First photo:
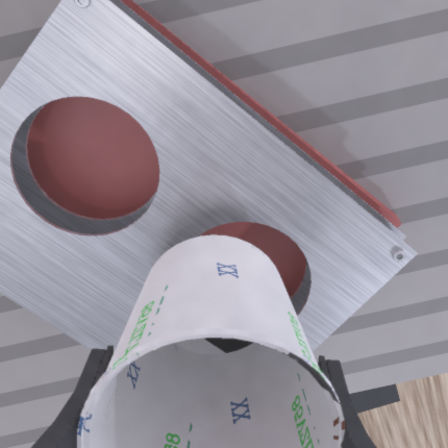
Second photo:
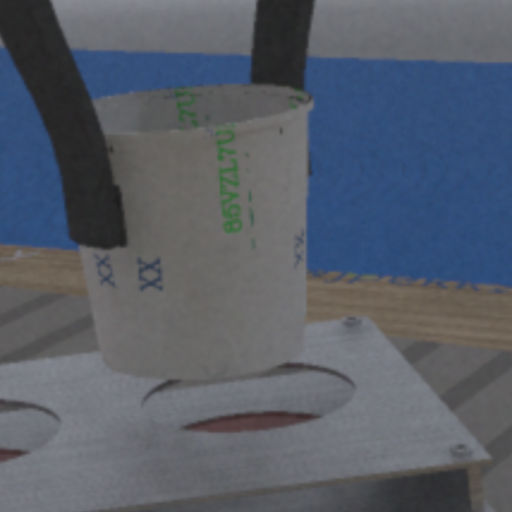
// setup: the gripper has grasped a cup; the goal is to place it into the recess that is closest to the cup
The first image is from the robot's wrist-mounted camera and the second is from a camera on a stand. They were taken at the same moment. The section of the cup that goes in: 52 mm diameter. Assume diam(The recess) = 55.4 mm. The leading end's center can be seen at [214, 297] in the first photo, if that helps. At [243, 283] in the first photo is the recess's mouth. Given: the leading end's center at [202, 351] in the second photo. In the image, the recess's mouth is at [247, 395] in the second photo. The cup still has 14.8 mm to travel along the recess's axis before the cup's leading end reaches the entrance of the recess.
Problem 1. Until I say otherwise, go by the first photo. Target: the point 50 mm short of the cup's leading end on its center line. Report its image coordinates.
[213, 403]

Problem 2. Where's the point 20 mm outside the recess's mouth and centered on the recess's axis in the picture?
[243, 314]

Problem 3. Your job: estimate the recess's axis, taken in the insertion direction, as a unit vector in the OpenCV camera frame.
[0.00, -0.32, 0.95]

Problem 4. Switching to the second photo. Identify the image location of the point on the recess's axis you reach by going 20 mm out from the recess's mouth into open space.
[238, 321]

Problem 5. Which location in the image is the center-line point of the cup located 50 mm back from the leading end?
[184, 160]

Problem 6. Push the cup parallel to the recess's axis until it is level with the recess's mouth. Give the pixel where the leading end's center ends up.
[209, 406]

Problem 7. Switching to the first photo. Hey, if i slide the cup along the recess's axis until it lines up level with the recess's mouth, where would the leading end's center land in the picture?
[215, 275]

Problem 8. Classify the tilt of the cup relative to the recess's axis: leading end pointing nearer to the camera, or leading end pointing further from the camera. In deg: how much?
Further, 1°

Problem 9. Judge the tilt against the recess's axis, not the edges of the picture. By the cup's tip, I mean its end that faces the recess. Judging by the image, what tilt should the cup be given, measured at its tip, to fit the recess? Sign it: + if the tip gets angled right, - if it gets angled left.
2°

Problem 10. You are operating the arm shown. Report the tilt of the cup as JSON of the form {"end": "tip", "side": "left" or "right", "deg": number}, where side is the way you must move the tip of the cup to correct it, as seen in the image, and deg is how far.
{"end": "tip", "side": "right", "deg": 2}

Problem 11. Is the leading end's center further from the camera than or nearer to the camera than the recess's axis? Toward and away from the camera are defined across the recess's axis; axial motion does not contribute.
Nearer

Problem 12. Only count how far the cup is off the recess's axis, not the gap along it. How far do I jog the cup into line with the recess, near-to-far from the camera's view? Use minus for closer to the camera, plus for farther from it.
+3.3 mm
